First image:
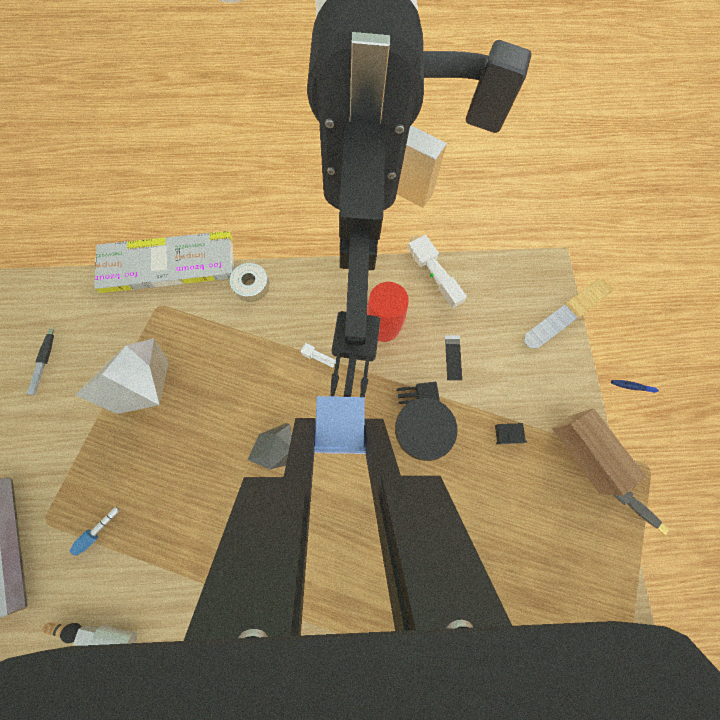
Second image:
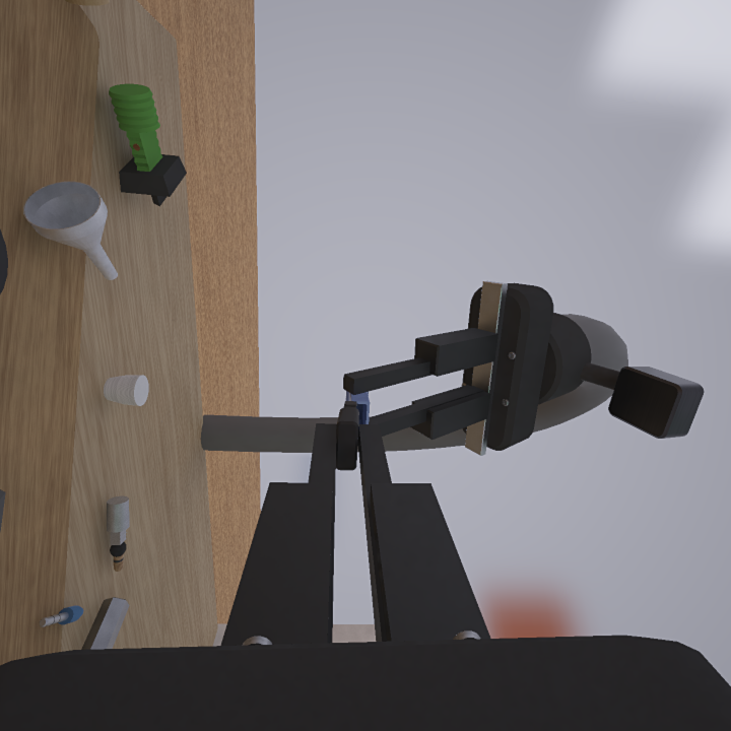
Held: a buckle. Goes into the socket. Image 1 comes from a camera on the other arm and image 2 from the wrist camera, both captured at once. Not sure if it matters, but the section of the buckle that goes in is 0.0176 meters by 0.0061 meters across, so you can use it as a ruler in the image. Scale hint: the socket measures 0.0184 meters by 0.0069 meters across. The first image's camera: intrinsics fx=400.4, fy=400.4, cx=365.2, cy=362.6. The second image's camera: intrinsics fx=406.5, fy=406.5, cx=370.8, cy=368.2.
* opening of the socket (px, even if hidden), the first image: (340, 398)
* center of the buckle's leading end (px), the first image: (347, 397)
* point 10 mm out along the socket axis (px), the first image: (341, 377)
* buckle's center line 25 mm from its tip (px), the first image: (354, 348)
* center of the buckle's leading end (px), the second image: (350, 416)
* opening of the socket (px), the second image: (359, 420)
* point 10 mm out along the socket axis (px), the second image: (361, 428)
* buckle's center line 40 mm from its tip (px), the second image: (346, 444)
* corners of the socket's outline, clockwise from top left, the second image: (353, 403), (367, 403), (365, 436), (352, 436)
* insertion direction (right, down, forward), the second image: [-0.10, -0.30, 0.95]
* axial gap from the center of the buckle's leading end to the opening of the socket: 1 mm
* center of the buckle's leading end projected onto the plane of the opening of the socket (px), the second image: (350, 414)
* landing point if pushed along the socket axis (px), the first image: (347, 400)
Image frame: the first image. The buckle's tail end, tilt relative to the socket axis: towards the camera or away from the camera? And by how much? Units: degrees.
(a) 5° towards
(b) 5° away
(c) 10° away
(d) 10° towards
b
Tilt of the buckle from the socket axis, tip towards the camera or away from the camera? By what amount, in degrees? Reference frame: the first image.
towards, 5°
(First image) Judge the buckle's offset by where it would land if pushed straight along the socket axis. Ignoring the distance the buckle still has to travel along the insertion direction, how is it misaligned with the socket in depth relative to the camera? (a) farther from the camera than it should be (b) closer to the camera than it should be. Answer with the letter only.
a
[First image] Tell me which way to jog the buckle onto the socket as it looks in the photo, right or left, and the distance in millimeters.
Left, 3 millimeters
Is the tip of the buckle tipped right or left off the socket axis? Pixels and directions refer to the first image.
left
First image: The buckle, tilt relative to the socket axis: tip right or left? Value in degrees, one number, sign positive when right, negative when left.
-7
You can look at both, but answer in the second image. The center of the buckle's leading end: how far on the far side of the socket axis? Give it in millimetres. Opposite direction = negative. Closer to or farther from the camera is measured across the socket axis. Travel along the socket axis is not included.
-4
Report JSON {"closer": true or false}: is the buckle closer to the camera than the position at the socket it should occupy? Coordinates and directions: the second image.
{"closer": true}
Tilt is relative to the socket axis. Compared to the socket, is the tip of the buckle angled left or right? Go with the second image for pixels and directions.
Right.
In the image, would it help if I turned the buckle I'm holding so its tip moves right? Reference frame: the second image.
No
